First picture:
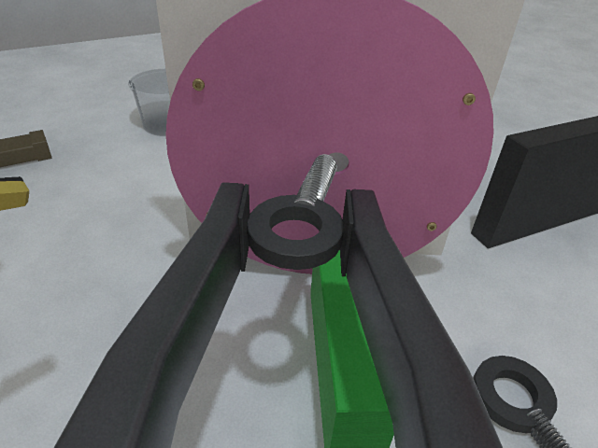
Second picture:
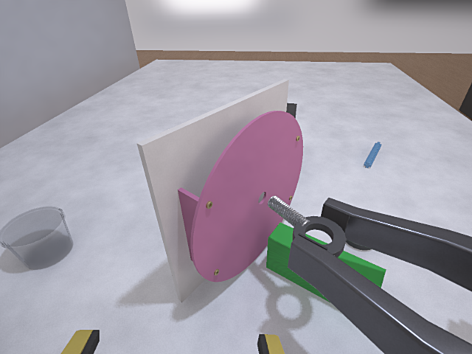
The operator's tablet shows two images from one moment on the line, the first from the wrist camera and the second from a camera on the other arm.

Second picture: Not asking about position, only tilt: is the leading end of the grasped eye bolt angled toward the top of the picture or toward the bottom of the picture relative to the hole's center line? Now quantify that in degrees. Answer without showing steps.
10 degrees up
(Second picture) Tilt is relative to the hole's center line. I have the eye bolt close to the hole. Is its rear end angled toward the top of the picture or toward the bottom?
Bottom
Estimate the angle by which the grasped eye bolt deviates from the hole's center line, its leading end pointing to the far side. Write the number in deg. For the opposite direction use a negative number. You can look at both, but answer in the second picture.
+11
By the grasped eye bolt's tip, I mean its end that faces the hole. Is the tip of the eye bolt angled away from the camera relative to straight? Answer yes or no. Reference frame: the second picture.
yes
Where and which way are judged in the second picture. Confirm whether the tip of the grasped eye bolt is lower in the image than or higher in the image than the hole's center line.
Higher
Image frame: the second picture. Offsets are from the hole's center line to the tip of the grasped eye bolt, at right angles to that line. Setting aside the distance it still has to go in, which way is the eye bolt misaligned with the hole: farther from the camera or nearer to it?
Nearer
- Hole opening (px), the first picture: [336, 163]
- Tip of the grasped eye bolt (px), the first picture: [325, 164]
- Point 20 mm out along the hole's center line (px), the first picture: [338, 189]
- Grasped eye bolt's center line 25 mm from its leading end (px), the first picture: [309, 198]
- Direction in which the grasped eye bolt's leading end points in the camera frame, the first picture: [0.28, -0.60, 0.75]
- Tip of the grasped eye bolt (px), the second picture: [271, 201]
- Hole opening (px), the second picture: [262, 198]
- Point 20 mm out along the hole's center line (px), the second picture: [284, 208]
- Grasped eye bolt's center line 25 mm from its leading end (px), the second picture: [296, 220]
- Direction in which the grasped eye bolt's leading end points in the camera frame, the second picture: [-0.60, -0.45, 0.66]
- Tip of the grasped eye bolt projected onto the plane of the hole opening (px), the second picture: [258, 194]
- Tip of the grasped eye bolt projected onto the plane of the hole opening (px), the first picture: [325, 149]
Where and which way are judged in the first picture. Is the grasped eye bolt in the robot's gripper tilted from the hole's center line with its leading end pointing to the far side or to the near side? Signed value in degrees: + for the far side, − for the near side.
+2
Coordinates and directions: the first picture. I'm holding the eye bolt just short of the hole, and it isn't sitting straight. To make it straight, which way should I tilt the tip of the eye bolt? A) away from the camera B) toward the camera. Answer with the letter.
B
